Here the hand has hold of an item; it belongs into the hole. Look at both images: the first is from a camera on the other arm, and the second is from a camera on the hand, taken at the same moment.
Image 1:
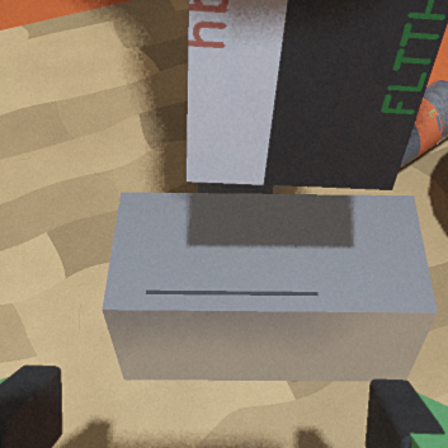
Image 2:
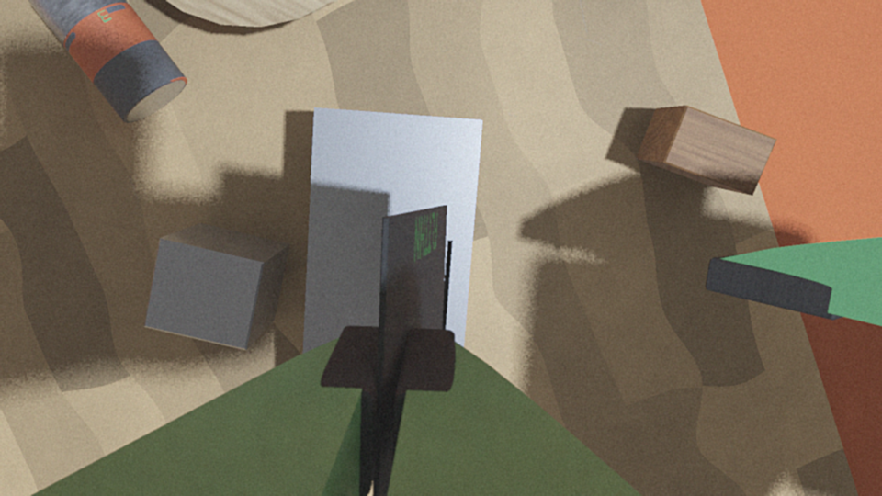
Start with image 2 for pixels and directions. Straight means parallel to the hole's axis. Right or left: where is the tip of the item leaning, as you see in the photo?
right

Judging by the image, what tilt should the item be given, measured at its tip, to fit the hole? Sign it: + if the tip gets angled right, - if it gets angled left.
-5°

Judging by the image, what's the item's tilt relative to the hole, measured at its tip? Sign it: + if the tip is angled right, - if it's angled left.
5°

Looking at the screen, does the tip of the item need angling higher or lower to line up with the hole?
Higher

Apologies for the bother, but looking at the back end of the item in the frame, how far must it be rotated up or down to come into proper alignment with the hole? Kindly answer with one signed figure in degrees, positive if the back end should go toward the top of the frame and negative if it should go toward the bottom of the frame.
-5°

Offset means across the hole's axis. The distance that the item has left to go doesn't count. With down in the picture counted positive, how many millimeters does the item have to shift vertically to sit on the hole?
15.7 mm

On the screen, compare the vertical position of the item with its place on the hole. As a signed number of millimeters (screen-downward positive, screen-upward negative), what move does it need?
+15.7 mm

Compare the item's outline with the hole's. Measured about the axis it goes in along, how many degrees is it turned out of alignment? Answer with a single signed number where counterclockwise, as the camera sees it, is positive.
+2 degrees

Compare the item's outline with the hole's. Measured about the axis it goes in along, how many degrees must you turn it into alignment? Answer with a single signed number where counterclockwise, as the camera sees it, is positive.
-2 degrees
